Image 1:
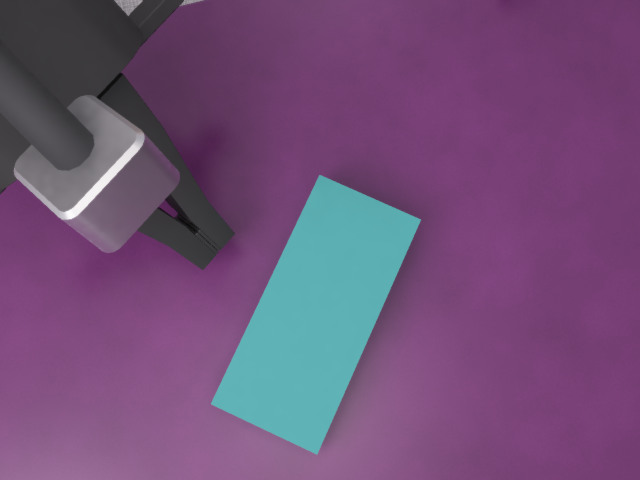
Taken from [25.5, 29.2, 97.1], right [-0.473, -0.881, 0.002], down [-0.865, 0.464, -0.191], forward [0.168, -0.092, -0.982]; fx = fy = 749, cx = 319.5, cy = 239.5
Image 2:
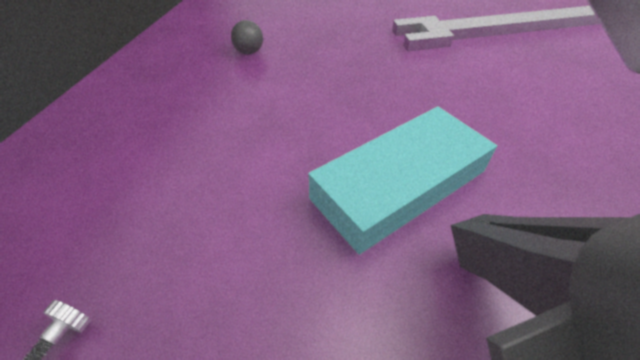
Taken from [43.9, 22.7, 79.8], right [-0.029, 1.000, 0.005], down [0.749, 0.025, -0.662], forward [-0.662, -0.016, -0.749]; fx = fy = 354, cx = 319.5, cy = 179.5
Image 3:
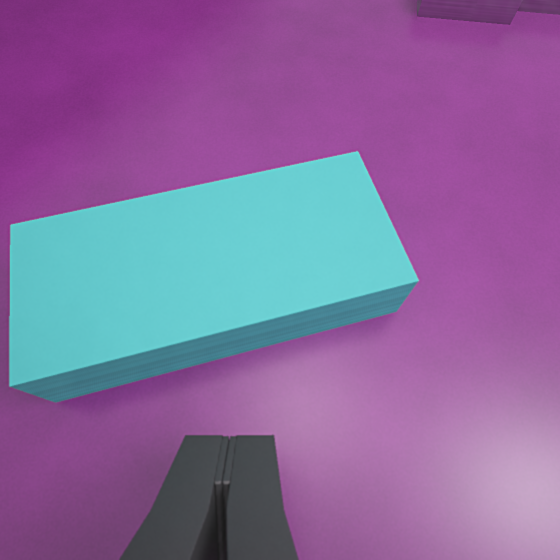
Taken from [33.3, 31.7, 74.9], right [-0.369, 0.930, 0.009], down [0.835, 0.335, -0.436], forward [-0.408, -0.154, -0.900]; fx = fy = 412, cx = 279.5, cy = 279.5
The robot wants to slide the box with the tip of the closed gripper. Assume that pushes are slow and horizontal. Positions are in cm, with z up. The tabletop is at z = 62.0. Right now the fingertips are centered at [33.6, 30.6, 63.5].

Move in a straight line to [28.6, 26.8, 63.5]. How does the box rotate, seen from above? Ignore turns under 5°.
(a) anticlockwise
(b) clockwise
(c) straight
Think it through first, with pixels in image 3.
The push goes from [231, 474] to [186, 262].
In image 3, it goes mostly up.
The center of mass is at [214, 270]. Projected to the push's height, it's at [212, 266].
The push's line passes left of the center of mass.
Pushing up, left of the center of mass, turns it clockwise.
Answer: b

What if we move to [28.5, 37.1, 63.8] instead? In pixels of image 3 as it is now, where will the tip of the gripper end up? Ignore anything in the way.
[525, 377]
